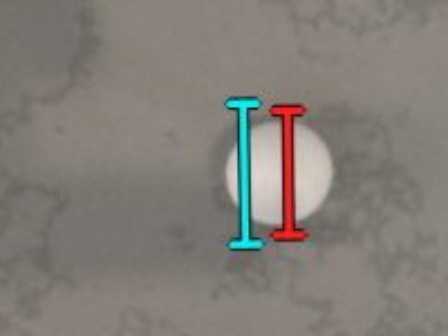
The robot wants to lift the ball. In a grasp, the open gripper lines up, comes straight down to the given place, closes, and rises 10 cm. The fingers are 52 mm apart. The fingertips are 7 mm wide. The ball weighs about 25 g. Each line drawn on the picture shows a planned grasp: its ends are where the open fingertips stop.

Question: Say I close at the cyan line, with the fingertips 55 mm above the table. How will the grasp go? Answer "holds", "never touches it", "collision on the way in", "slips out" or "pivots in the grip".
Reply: never touches it
